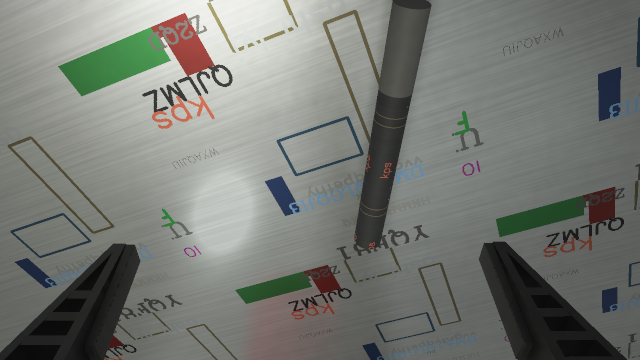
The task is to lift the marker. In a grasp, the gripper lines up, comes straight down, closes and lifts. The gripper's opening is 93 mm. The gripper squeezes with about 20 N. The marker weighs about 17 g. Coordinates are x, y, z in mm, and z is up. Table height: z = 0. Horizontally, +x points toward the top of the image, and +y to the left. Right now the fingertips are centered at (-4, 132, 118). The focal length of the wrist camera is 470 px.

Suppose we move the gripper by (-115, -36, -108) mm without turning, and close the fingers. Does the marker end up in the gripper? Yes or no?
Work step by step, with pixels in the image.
Open fingertips: (296, 249) and (449, 248)
Their height above the table: 10 mm
Way in: clear.
Between the pads: nothing. They close 3 mm to the side of it.
Answer: No

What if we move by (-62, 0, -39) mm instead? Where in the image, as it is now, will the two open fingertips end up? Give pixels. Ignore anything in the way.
(200, 285) and (422, 283)

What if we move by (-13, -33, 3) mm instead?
(262, 291) and (587, 289)
